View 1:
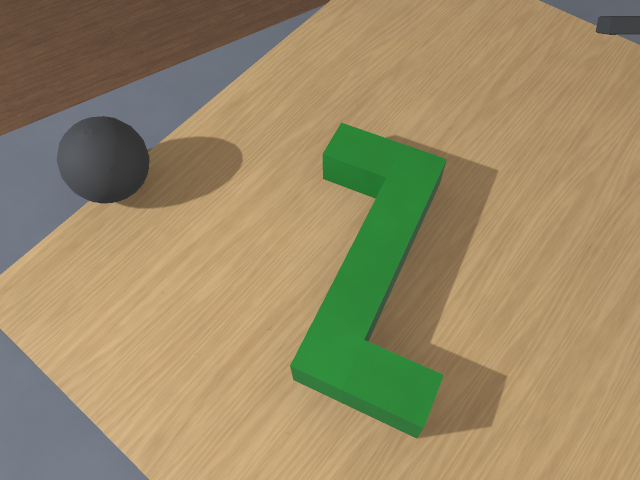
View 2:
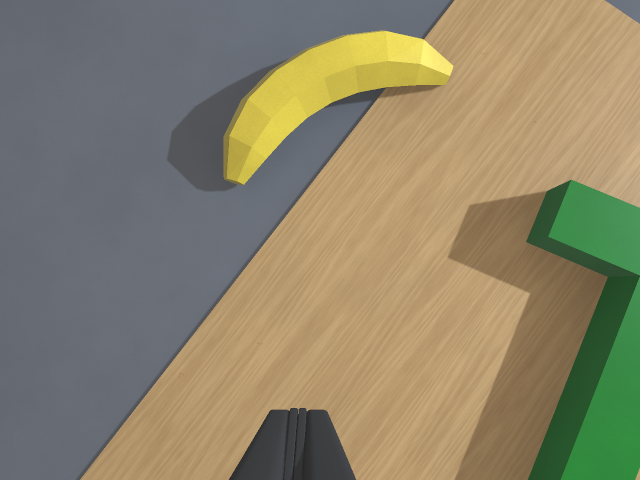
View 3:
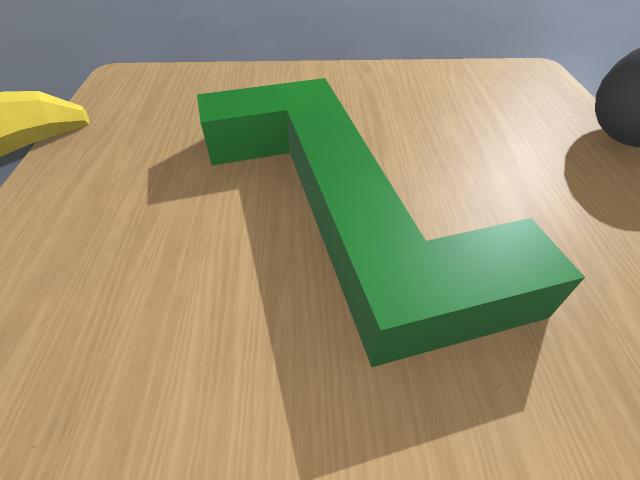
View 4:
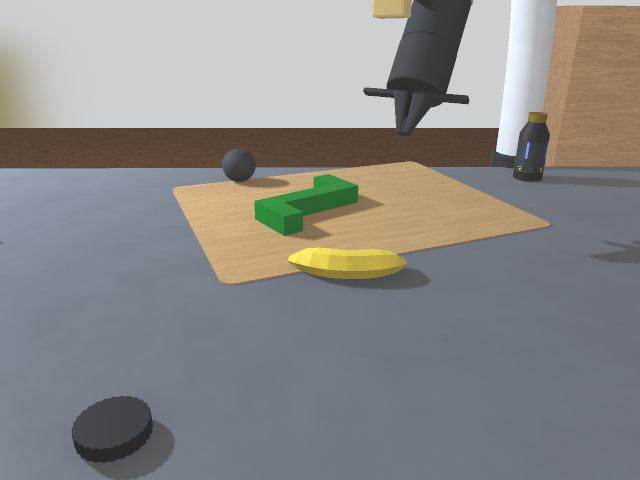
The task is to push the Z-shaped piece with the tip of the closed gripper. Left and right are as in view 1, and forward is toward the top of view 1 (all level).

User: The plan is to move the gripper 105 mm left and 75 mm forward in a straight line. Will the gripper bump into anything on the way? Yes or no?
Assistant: No
